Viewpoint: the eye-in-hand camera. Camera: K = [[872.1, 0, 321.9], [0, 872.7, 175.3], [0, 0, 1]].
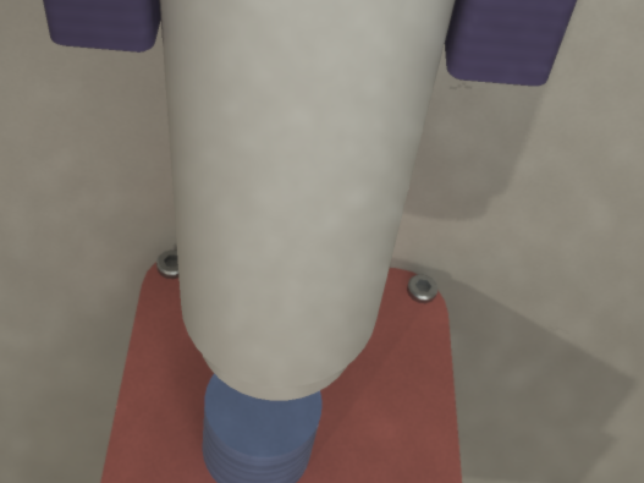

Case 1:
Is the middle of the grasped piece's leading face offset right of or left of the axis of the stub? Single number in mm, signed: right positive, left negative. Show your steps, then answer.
Leading end at (277, 327), stub at (263, 401)
Gap along the axis ≈ 21.4 mm
Pushed straight on, it lands at (266, 396)
Its miss has a component of 2.2 px right
Scale that way ≈ 5.96 px/mm
Offset = 2.2 / 5.96 = 0.4 mm
Final answer: 0.4

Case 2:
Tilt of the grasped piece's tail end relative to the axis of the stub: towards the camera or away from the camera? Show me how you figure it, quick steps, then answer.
Leading end at (277, 327)
50 mm back along its center line: (298, 83)
If it were straight, that would be at (317, 76)
The difference has a component of 9.5 px towards the camera
At about 6.11 px/mm, that's 9.5 / 6.11 = 1.6 mm
Its tail end leans asin(1.6 / 50) = 2° that way, so its leading end points away from the camera
Final answer: towards

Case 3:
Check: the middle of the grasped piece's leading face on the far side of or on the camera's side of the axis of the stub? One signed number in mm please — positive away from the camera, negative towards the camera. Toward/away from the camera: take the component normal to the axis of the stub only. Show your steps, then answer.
Leading end at (277, 327), stub at (263, 401)
Gap along the axis ≈ 21.4 mm
Pushed straight on, it lands at (266, 396)
Its miss has a component of 4.4 px away from the camera
Scale that way ≈ 5.43 px/mm
Offset = 4.4 / 5.43 = 0.8 mm
Final answer: 0.8

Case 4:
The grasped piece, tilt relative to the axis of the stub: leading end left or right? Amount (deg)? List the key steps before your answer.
Leading end at (277, 327)
50 mm back along its center line: (298, 83)
If it were straight, that would be at (317, 76)
The difference has a component of 17.5 px left
At about 9.29 px/mm, that's 17.5 / 9.29 = 1.9 mm
Its tail end leans asin(1.9 / 50) = 2° that way, so its leading end points right
Final answer: right, 2 deg
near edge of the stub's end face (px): (255, 456)
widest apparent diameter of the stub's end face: 117 px
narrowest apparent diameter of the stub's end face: 106 px
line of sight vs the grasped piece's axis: 31 deg
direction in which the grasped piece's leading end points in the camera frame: [-0.08, 0.65, 0.75]
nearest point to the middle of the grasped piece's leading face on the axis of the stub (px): (274, 331)
